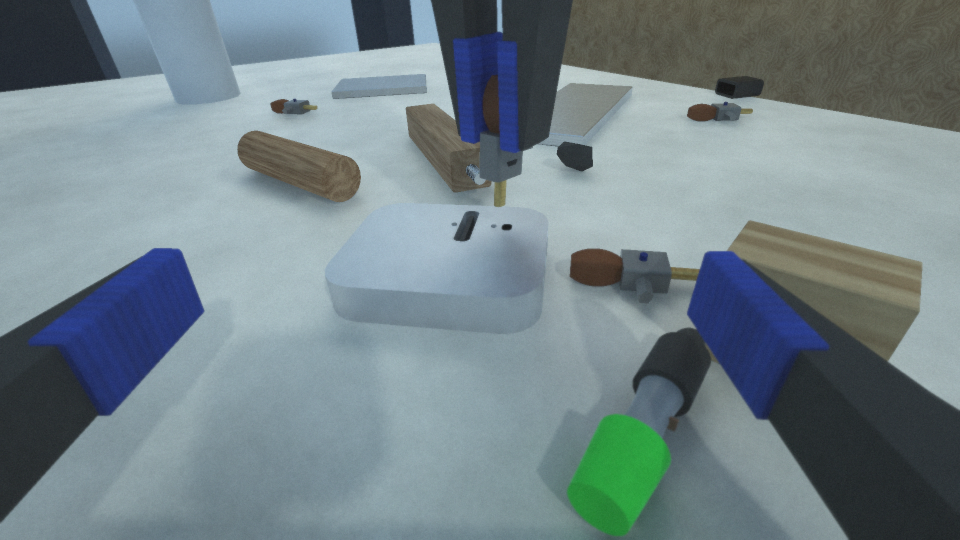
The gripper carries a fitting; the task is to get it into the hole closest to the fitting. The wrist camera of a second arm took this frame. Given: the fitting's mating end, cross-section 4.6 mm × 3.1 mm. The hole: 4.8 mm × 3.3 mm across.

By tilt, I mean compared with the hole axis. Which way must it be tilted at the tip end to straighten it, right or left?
right
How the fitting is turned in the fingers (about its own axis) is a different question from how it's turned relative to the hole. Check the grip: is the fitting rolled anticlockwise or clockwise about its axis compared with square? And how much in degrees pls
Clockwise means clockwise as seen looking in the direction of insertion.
Hard to tell from this view: probably between 15° clockwise and 20° anticlockwise. A closer look or another angle would help.
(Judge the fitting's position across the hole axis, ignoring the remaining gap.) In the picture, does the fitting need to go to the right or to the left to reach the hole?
It needs to go to the right.
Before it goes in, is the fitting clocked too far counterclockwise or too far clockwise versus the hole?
clockwise
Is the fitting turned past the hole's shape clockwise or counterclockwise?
clockwise
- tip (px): [499, 205]
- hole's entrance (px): [506, 227]
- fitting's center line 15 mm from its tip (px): [501, 162]
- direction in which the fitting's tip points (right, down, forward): [-0.02, 0.87, 0.49]
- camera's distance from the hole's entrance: 15.9 cm
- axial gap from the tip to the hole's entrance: 0.85 cm
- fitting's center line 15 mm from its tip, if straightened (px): [498, 163]
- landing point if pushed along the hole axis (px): [499, 226]
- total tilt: 5°
